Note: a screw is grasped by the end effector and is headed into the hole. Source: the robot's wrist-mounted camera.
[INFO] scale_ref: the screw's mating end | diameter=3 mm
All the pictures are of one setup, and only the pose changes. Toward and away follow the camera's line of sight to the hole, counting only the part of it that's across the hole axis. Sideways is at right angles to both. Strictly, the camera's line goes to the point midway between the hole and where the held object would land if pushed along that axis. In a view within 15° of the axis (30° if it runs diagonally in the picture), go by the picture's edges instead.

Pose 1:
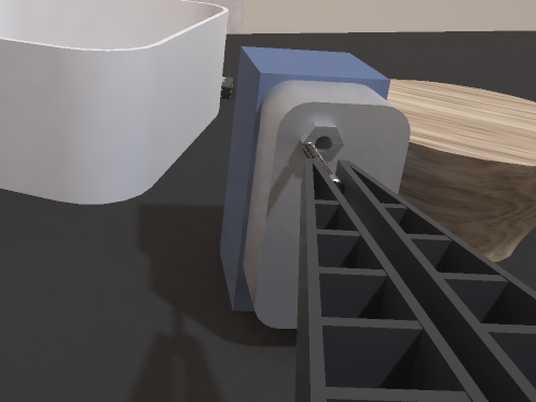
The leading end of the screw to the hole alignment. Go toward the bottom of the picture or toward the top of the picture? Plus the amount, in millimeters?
0 mm

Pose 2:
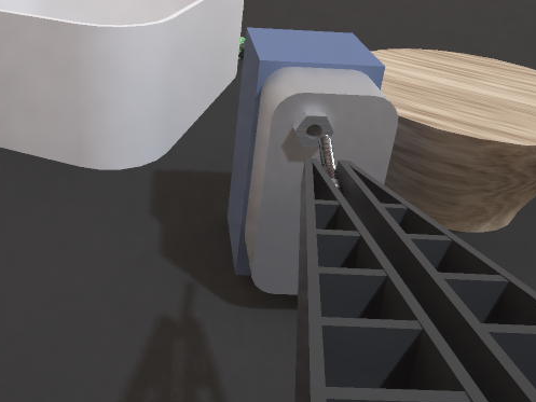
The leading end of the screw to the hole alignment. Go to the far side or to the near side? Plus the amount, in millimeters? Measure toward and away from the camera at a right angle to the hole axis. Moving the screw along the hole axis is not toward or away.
Far side, 3 mm

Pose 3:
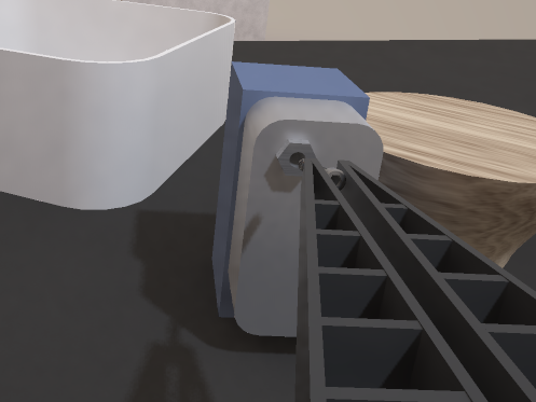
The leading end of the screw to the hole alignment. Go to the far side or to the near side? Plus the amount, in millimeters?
Far side, 1 mm

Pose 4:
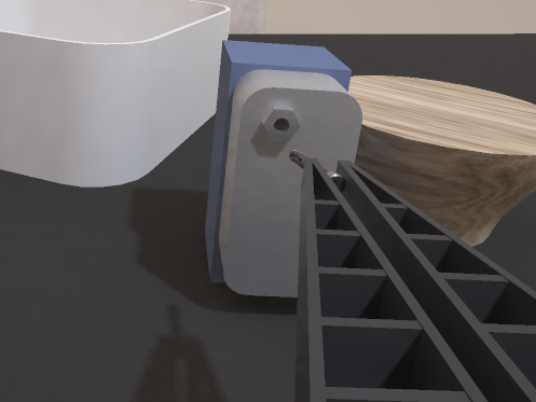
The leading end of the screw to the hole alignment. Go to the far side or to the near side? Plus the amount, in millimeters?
Near side, 1 mm

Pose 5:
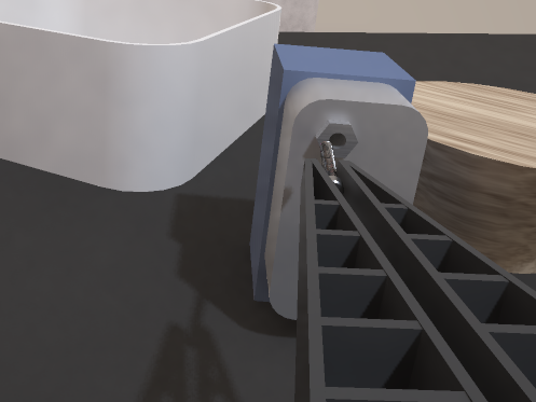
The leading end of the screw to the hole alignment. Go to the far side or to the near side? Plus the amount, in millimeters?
Far side, 2 mm

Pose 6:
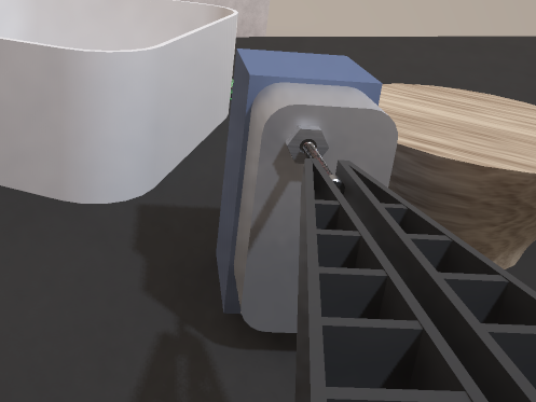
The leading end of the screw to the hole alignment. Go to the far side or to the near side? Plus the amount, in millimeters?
0 mm

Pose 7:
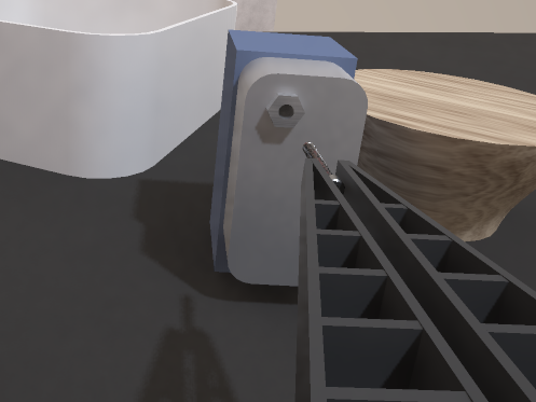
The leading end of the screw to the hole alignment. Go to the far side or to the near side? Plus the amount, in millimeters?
Near side, 4 mm
